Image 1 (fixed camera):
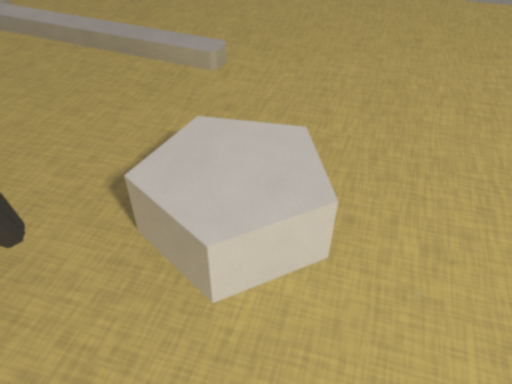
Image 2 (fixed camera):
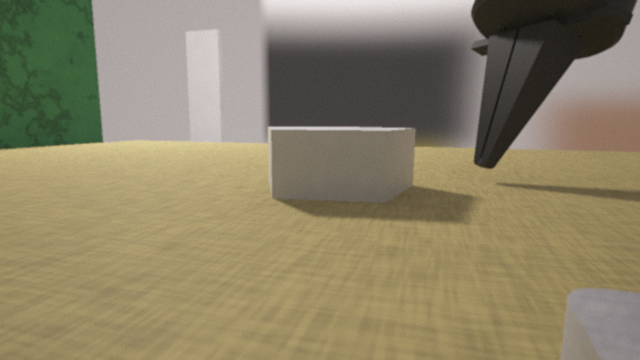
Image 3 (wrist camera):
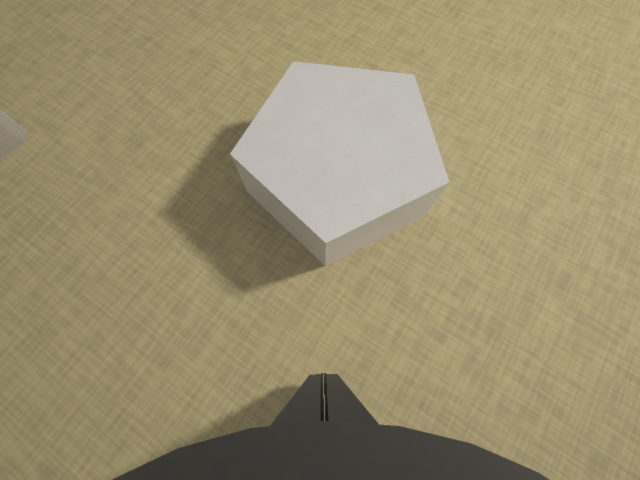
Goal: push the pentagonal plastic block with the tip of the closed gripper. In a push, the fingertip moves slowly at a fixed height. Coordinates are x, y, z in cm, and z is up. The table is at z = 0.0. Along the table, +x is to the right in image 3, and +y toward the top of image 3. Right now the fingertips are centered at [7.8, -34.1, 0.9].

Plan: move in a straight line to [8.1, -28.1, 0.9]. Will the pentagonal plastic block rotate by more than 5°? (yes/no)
no

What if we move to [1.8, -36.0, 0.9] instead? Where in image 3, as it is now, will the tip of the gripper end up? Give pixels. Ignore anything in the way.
[151, 438]
